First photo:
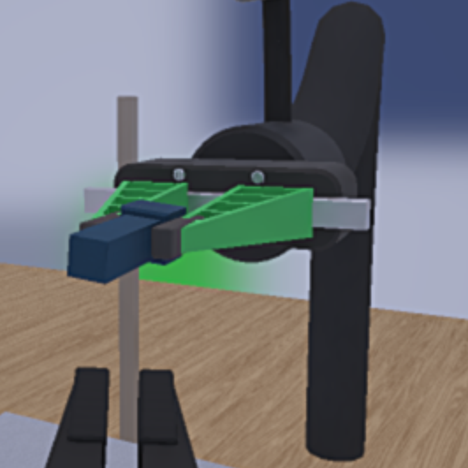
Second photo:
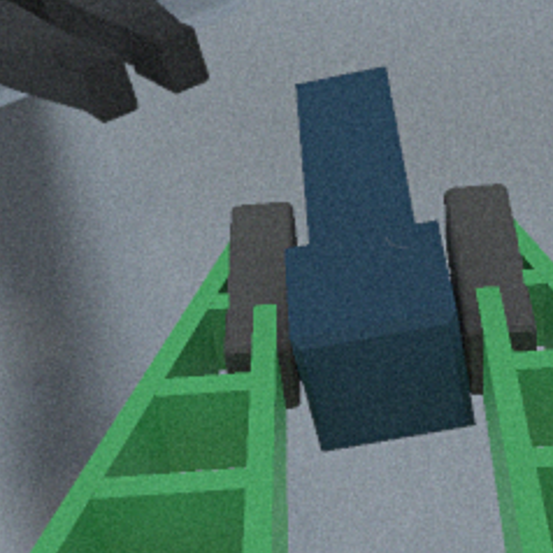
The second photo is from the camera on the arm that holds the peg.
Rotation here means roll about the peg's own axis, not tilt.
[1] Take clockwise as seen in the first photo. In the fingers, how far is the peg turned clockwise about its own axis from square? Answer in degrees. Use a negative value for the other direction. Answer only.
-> 6
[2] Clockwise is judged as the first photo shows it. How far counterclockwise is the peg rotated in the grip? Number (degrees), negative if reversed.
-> -6
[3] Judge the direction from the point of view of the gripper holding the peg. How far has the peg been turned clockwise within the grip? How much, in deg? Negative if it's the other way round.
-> -6
